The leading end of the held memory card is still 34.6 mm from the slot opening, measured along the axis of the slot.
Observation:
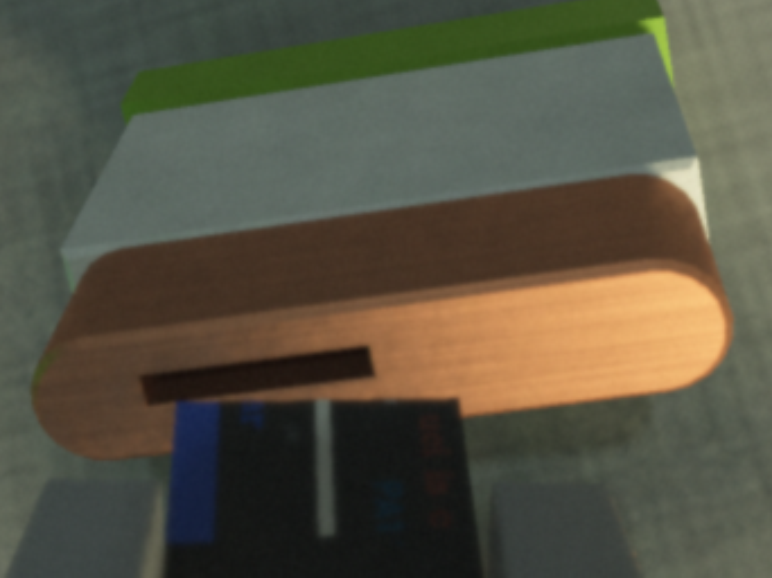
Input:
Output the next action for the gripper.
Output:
Tilt the held memory card's tail end 8.3° left and 11.2° toward the camera, pivoting on its leading end. Turn it 11.7° counterclockwise, as seen from its tail end. Move the held memory card 6.4 mm left and 19.6 mm away from the camera. Then guide it straight in.

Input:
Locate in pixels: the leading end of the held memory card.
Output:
(317,407)

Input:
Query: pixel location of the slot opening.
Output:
(255,377)

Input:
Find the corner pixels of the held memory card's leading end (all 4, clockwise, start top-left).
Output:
(176,400), (459,396), (458,414), (177,418)

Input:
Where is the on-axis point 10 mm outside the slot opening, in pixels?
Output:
(243,427)

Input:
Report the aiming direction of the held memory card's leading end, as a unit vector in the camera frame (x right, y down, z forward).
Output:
[-0.01, -0.52, 0.86]

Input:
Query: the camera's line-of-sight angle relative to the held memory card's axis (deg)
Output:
44.2°

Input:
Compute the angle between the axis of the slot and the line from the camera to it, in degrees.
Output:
31.5°

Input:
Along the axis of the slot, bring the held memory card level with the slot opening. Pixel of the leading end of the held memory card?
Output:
(346,231)

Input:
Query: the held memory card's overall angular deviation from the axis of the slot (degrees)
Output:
13.9°
